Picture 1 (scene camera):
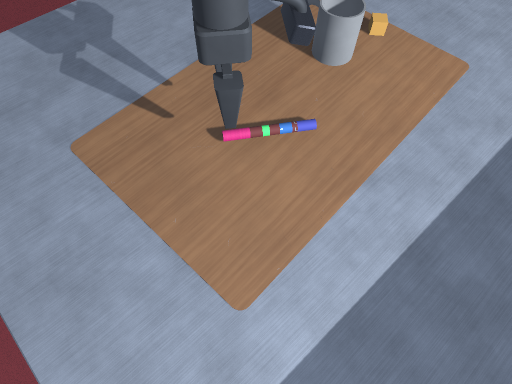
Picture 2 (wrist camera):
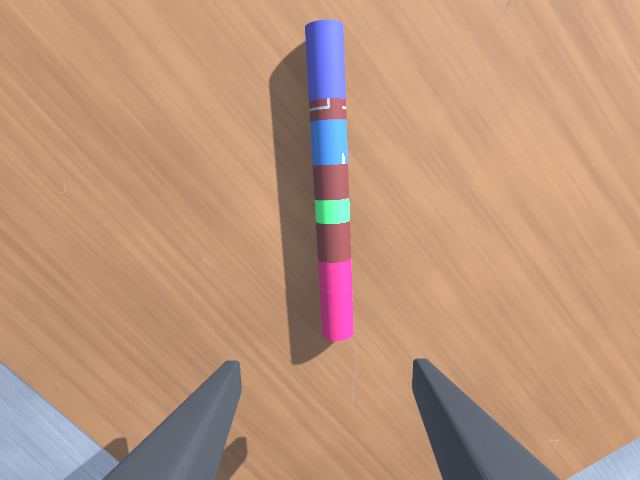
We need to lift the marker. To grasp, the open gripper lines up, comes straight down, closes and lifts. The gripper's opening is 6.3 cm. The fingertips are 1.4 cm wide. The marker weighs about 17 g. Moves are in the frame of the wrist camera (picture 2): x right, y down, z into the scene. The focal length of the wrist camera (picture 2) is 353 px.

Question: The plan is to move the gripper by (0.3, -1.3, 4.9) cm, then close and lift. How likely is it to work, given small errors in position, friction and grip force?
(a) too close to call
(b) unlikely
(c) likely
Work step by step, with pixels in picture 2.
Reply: Open fingertips: (269, 312) and (394, 311)
Their height above the table: 0.7 cm
Way in: clear.
The fingers overlap it by 0.9 cm from their tips.
Width at the pads: 1.5 cm
Once gripped, the pads press on it head-on.
Weight: about 17 g
Center of mass: (331, 196), 5.9 cm horizontally from the middle of where it's gripped
The pads can hold that.
Answer: c

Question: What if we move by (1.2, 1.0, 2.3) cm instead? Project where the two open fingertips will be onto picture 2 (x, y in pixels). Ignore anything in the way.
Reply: (280, 378) and (426, 376)

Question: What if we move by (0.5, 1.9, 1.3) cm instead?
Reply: (261, 411) and (417, 409)

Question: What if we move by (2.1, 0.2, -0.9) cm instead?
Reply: (295, 391) and (480, 389)
